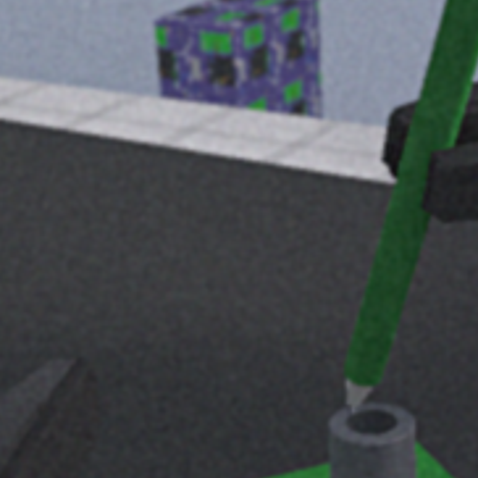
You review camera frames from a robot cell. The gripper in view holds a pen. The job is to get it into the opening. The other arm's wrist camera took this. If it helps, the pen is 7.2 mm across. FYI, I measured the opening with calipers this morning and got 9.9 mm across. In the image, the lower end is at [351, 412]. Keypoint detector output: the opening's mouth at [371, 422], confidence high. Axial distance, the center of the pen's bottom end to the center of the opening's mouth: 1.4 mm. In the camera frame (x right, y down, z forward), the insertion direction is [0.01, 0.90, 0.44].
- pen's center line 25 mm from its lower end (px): [378, 319]
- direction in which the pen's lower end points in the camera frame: [-0.21, 0.67, 0.71]
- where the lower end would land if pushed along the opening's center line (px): [351, 419]
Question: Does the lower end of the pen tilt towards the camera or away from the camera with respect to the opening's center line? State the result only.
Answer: away
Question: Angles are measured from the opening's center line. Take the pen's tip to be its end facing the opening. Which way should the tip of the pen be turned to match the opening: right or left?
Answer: Right
